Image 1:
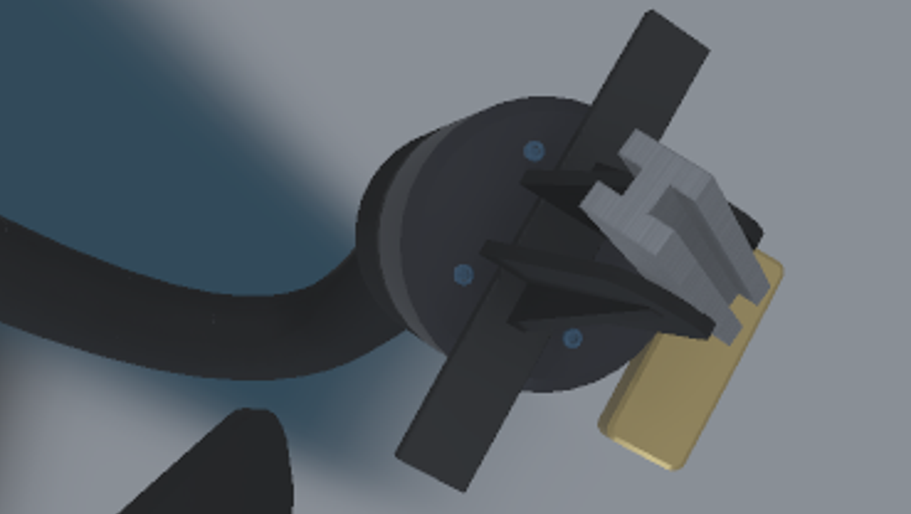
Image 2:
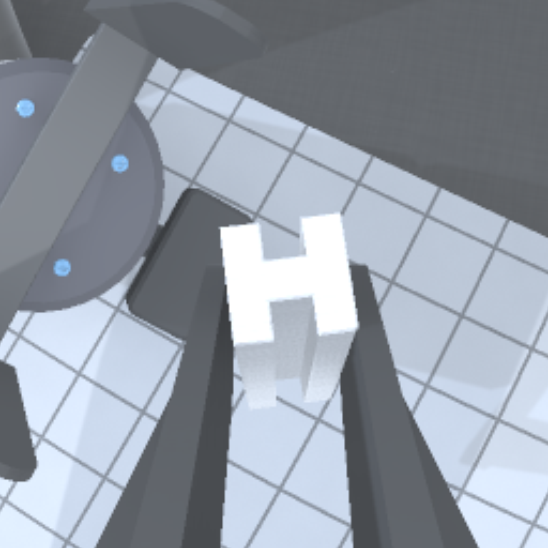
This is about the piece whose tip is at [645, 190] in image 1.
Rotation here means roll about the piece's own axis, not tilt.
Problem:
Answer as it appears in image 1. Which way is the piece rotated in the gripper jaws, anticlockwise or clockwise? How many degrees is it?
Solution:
Clockwise, 8°
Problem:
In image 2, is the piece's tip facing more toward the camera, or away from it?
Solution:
Away
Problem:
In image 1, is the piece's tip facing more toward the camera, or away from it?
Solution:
Toward
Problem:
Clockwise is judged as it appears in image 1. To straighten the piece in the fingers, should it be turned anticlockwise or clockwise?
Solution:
Anticlockwise
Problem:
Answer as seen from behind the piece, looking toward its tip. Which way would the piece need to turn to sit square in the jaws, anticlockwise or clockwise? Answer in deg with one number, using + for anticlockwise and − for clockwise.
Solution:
-8
